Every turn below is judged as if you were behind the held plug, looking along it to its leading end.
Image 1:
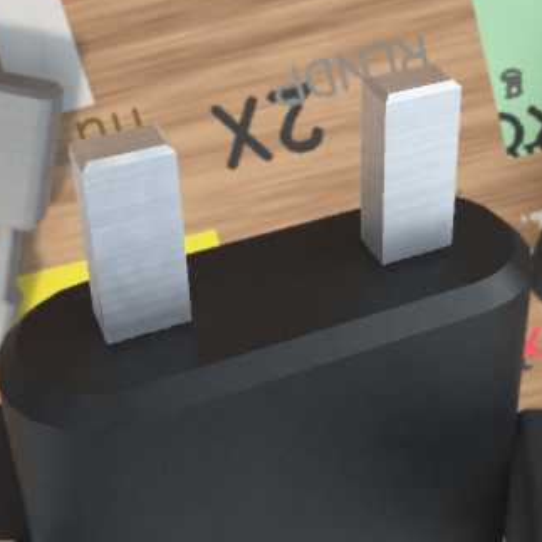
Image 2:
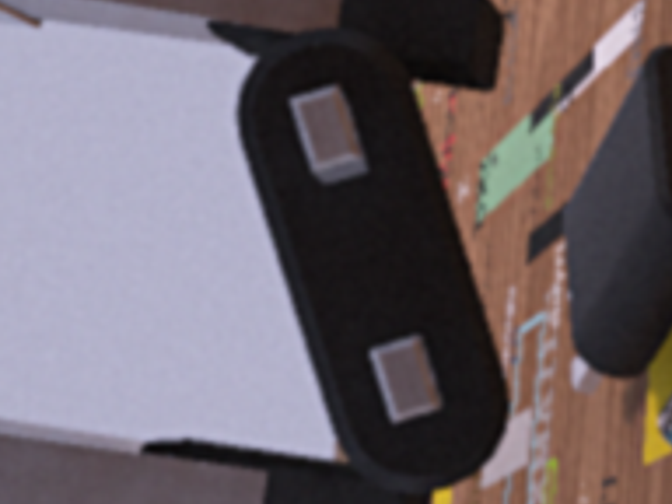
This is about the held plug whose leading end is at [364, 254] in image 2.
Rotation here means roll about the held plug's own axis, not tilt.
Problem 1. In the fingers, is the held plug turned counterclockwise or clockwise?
clockwise
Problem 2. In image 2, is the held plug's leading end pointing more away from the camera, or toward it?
toward
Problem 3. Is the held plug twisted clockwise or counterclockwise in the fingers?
clockwise
